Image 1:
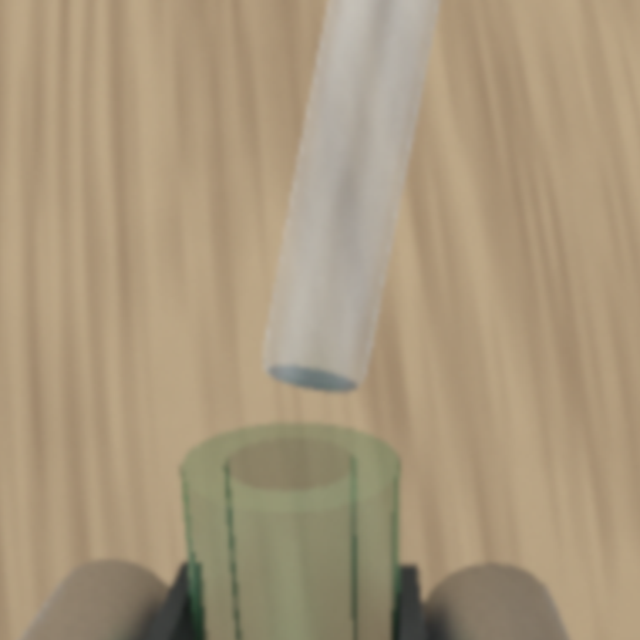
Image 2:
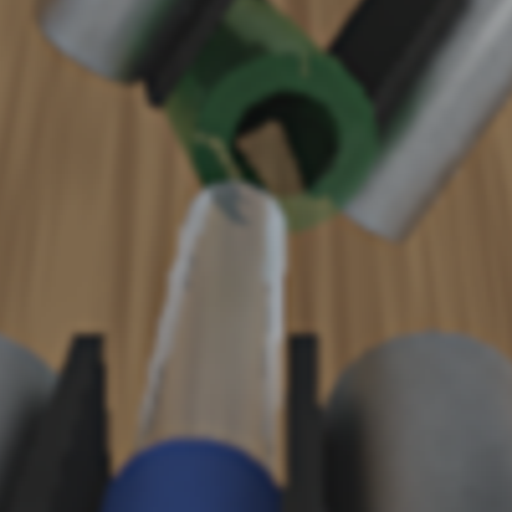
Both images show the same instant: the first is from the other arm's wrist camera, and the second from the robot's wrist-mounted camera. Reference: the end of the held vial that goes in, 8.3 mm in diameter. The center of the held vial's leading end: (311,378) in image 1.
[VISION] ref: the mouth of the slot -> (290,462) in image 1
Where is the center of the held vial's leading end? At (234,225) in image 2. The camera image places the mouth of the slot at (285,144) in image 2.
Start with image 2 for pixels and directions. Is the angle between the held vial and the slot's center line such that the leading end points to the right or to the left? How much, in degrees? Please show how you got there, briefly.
Leading end at (234,225)
30 mm back along its center line: (215,373)
If it were straight, that would be at (316,373)
The difference has a component of 99.4 px to the left
At about 15.09 px/mm, that's 99.4 / 15.09 = 6.6 mm
Its rear end leans asin(6.6 / 30) = 13° that way, so its leading end points to the right
So: 13° right
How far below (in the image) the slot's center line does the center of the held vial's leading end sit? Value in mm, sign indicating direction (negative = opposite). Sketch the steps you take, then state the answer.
Leading end at (234,225), slot at (285,144)
Gap along the axis ≈ 3.9 mm
Pushed straight in, it lands at (226,211)
Its miss has a component of 62.4 px toward the bottom of the picture
Scale that way ≈ 11.07 px/mm
Offset = 62.4 / 11.07 = 5.6 mm
So: 5.6
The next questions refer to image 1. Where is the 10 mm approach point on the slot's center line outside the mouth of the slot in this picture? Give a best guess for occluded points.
(286,332)
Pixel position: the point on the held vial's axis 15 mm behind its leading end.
(346,191)
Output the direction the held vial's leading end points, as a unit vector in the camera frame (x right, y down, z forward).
[-0.19, 0.97, 0.17]
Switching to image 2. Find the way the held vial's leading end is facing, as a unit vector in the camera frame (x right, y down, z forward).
[-0.01, -0.15, 0.99]
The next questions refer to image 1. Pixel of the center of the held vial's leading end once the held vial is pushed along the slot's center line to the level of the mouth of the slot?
(312,424)
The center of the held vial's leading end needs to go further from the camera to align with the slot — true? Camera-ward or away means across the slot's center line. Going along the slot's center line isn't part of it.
No
